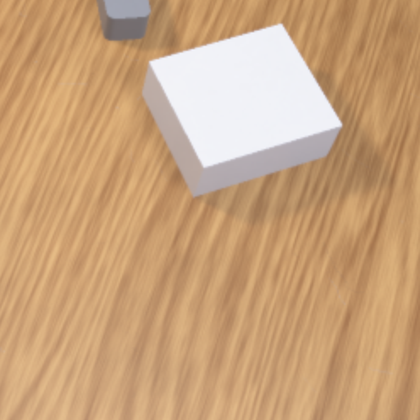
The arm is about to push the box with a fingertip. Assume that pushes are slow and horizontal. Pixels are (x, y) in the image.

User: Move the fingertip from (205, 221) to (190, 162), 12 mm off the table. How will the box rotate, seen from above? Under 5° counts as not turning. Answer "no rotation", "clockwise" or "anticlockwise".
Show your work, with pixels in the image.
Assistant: In the image, it goes mostly up.
The center of mass is at (238, 109).
The push's line passes left of the center of mass.
Pushing up, left of the center of mass, turns it clockwise.
Answer: clockwise
